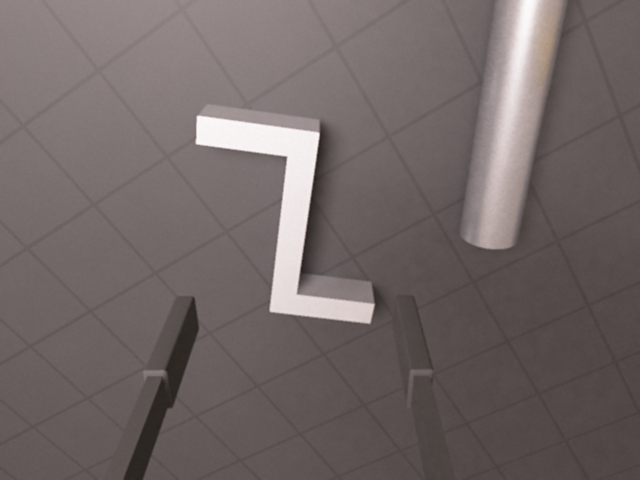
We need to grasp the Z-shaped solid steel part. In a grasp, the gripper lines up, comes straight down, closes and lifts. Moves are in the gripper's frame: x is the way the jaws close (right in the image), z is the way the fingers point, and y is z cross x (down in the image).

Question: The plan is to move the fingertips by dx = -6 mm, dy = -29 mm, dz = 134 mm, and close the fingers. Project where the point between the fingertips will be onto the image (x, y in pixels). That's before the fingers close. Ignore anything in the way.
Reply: (293, 111)

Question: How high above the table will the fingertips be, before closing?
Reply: 15 mm

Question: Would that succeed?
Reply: No

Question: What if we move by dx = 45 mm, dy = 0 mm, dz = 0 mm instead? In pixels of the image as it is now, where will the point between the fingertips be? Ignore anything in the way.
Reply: (437, 311)

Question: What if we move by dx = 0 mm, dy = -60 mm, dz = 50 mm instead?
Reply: (296, 85)

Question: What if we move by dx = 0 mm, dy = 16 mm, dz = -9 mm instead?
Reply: (295, 371)

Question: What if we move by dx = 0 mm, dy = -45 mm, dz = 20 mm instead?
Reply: (293, 154)

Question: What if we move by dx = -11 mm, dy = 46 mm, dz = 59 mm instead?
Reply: (281, 319)

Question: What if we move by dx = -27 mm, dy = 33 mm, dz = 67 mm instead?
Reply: (245, 285)

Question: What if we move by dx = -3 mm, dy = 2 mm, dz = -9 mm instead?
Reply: (284, 334)
